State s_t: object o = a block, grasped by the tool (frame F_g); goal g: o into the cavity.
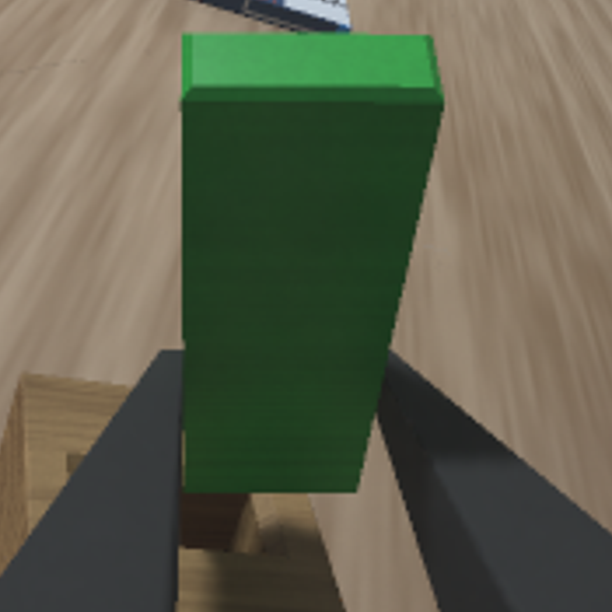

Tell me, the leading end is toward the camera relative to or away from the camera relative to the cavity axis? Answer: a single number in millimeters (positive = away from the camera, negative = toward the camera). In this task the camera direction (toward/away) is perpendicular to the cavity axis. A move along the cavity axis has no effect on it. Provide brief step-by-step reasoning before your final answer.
Leading end at (269, 466), cavity at (176, 504)
Gap along the axis ≈ 8.3 mm
Pushed straight in, it lands at (248, 515)
Its miss has a component of 19.0 px away from the camera
Scale that way ≈ 5.43 px/mm
Offset = 19.0 / 5.43 = 3.5 mm
Answer: 3.5
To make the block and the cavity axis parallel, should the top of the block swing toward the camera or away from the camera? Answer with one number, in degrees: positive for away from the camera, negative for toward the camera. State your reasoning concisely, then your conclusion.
If it were straight, the block would be seen about 52° from end-on
It's seen about 28° from end-on
Its top leans 52 - 28 = 24° toward the camera, so its leading end points away from the camera
Answer: 24
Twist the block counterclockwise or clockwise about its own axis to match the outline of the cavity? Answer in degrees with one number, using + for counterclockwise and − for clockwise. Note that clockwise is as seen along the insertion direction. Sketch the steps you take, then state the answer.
Across its leading end, its midline runs from (191, 465) to (346, 466)
Matched to the cavity, that would run from (192, 474) to (345, 458)
So it's rolled about 7° clockwise
Answer: 7
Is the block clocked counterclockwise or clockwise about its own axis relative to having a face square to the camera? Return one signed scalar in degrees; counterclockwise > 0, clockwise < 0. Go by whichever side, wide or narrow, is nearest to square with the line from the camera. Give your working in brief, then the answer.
Across its leading end, its midline runs from (191, 465) to (346, 466)
Square to the camera, that would run from (192, 456) to (346, 475)
So it's rolled about 7° counterclockwise
Answer: 7
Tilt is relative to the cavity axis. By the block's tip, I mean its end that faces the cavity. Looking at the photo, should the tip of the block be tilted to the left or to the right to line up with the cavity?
To the left.
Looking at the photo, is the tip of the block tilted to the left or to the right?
To the right.
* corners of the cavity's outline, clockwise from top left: (81, 464), (255, 482), (271, 543), (88, 527)
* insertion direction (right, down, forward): [-0.30, 0.86, 0.41]
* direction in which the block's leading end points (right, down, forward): [-0.02, 0.68, 0.73]
